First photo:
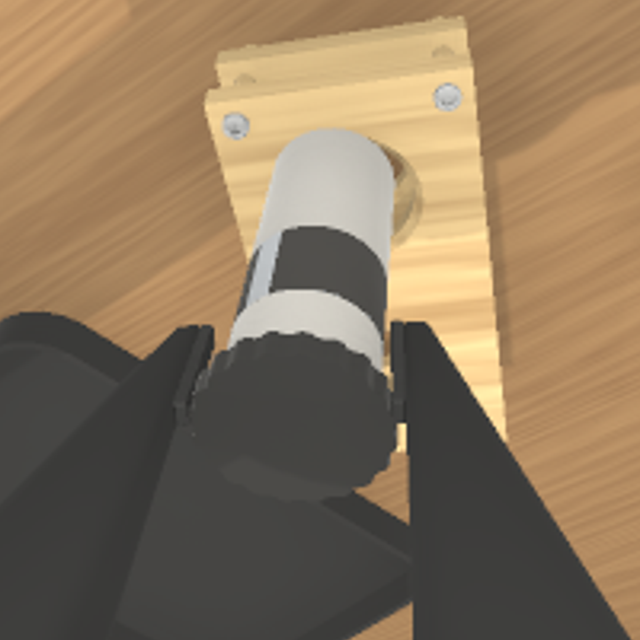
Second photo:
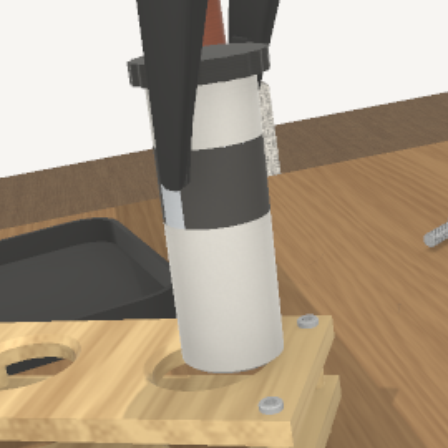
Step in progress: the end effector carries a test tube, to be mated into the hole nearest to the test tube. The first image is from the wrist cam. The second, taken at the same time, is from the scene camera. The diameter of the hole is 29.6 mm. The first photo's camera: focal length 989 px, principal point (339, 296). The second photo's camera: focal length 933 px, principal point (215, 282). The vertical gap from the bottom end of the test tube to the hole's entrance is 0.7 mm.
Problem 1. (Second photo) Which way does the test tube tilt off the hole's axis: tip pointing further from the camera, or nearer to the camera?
Nearer

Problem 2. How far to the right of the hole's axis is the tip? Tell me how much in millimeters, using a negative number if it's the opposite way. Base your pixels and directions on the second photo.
7

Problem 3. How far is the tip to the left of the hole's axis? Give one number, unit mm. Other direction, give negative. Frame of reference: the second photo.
-7

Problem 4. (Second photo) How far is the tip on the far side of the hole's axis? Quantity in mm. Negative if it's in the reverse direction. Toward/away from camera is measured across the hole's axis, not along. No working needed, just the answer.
-1

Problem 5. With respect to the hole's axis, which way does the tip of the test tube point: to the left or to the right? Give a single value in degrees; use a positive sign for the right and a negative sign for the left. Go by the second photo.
-2

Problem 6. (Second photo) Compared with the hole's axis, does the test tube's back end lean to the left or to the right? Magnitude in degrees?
Right, 2 deg
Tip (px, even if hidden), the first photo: (333, 180)
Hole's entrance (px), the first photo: (346, 202)
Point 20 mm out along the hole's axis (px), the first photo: (344, 256)
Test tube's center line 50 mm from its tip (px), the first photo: (309, 327)
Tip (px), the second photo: (233, 353)
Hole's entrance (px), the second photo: (207, 358)
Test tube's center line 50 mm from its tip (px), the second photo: (210, 162)
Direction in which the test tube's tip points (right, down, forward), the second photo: [0.12, 0.94, 0.33]
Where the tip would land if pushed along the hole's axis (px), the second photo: (233, 355)
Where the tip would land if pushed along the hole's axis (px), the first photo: (334, 178)
